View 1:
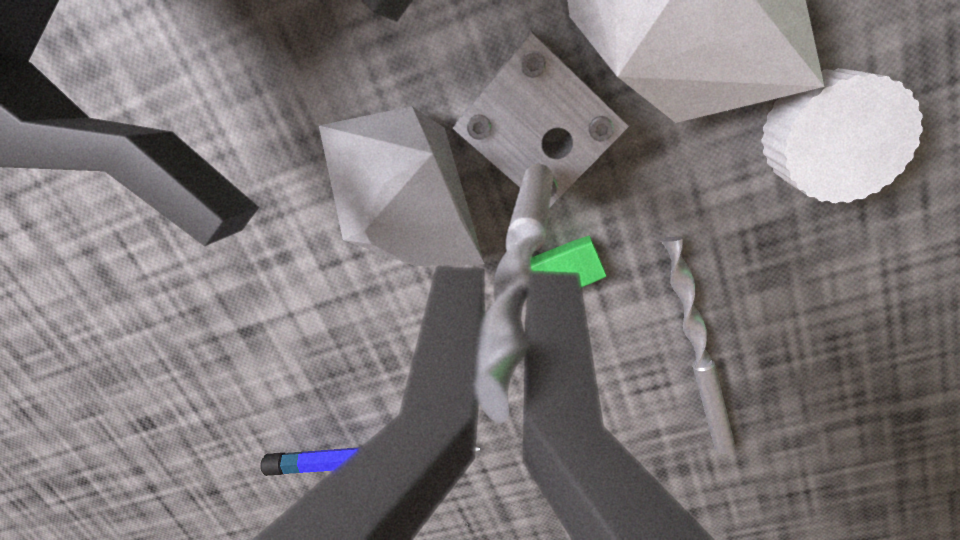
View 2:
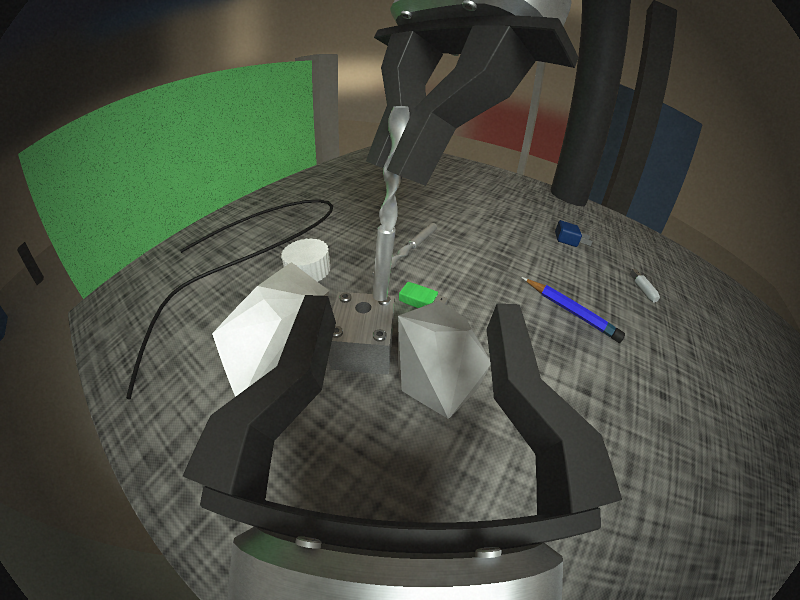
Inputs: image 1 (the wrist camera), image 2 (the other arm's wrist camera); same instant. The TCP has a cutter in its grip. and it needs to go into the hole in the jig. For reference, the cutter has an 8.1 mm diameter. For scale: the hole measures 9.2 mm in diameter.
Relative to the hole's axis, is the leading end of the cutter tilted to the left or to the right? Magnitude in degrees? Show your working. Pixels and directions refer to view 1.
Leading end at (538, 176)
50 mm back along its center line: (523, 248)
If it were straight, that would be at (542, 242)
The difference has a component of 18.8 px to the left
At about 4.96 px/mm, that's 18.8 / 4.96 = 3.8 mm
Its rear end leans asin(3.8 / 50) = 4° that way, so its leading end points to the right
Final answer: Right, 4°
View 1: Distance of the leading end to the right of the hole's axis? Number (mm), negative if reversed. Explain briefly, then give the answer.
Leading end at (538, 176), hole at (557, 143)
Gap along the axis ≈ 7.9 mm
Pushed straight in, it lands at (538, 169)
Its miss has a component of 17.6 px to the left
Scale that way ≈ 3.44 px/mm
Offset = 17.6 / 3.44 = 5.1 mm
Final answer: -5.1
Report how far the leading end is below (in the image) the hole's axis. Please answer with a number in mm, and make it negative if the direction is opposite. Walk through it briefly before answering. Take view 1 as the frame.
Leading end at (538, 176), hole at (557, 143)
Gap along the axis ≈ 7.9 mm
Pushed straight in, it lands at (538, 169)
Its miss has a component of 26.4 px toward the bottom of the picture
Scale that way ≈ 3.41 px/mm
Offset = 26.4 / 3.41 = 7.7 mm
Final answer: 7.7
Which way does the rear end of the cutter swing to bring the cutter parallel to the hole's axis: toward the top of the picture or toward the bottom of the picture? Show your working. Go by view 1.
Leading end at (538, 176)
50 mm back along its center line: (523, 248)
If it were straight, that would be at (542, 242)
The difference has a component of 6.7 px toward the bottom of the picture
At about 4.58 px/mm, that's 6.7 / 4.58 = 1.5 mm
Its rear end leans asin(1.5 / 50) = 2° that way, so its leading end points toward the top of the picture
Final answer: Up
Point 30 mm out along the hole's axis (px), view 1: (562, 170)
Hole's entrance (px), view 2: (363, 307)
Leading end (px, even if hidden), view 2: (379, 296)
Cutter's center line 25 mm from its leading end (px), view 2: (383, 260)
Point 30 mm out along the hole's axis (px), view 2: (361, 264)
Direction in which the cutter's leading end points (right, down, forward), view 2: [-0.12, 0.70, 0.71]
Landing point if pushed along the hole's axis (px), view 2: (379, 307)
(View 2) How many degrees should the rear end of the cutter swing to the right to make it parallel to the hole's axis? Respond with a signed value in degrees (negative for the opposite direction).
-4
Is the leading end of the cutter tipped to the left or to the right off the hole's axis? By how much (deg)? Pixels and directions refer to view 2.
Left, 4°
